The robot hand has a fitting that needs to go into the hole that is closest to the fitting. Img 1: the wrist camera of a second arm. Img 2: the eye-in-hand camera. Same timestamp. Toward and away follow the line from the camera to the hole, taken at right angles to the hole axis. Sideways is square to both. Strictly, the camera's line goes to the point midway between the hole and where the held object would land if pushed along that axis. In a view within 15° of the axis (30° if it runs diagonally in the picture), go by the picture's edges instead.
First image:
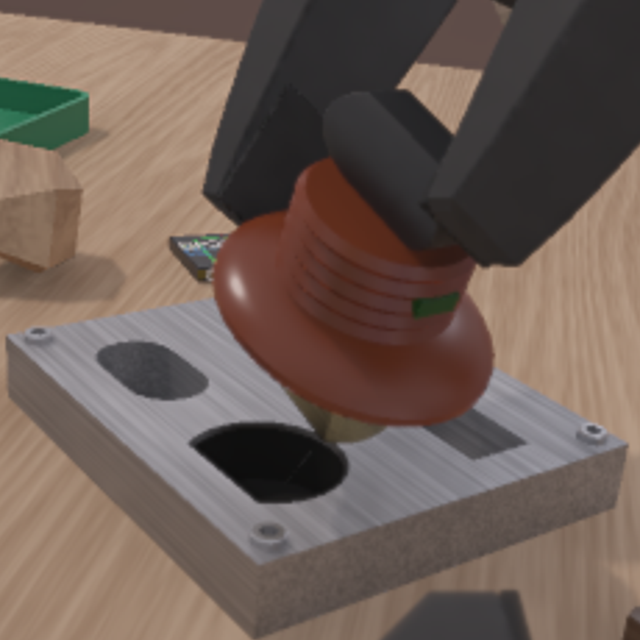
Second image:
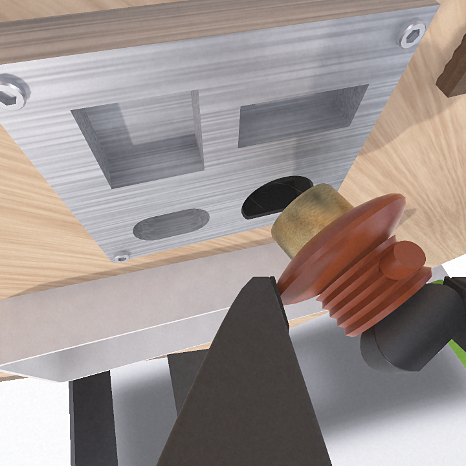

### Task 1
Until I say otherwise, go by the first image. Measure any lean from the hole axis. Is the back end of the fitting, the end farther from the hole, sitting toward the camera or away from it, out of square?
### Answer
Toward the camera
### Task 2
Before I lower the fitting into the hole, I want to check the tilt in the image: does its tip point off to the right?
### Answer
No
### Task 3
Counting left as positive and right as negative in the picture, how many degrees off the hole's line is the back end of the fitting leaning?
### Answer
-11°
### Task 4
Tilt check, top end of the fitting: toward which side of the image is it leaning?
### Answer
Right
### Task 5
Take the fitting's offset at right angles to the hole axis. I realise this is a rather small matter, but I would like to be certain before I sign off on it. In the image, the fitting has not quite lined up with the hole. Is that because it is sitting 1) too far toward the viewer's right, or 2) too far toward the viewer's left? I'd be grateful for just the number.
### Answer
1
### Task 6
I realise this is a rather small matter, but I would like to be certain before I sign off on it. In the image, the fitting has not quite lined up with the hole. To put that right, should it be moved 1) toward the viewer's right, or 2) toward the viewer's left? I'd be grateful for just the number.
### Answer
2
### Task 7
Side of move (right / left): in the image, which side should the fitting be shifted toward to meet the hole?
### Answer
Left
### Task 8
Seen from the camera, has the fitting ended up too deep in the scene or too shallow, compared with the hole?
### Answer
Too deep
